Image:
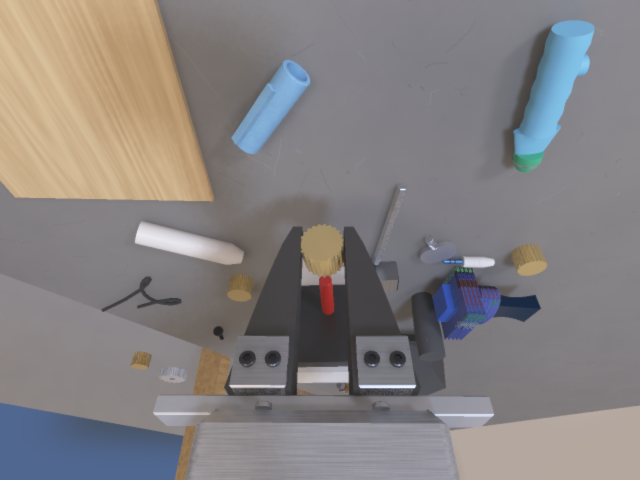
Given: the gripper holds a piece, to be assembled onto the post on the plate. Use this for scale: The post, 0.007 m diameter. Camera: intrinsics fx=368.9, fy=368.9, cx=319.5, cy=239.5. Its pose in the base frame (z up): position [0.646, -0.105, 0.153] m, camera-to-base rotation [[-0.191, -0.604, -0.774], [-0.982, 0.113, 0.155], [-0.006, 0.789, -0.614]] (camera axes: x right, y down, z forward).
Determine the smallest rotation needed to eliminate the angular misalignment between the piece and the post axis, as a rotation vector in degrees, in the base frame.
[1, 5, -4]

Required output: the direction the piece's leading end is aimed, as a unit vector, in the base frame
[-0.99, 0.07, -0.09]

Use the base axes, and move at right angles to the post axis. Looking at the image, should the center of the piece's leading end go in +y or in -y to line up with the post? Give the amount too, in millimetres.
1.3 mm +y

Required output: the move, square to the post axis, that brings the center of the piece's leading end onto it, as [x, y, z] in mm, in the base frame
[0.2, 1.3, -6.2]

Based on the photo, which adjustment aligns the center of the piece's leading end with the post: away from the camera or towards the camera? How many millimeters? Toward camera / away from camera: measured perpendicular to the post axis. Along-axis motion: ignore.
6.3 mm away
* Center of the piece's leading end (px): [325, 258]
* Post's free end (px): [325, 280]
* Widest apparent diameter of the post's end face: 12 px
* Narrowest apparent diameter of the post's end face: 10 px
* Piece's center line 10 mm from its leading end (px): [322, 247]
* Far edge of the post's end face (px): [324, 275]
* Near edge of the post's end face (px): [325, 285]
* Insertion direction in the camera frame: [0.06, 0.61, 0.79]
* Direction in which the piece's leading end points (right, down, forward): [0.13, 0.54, 0.84]
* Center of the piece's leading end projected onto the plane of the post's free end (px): [327, 290]
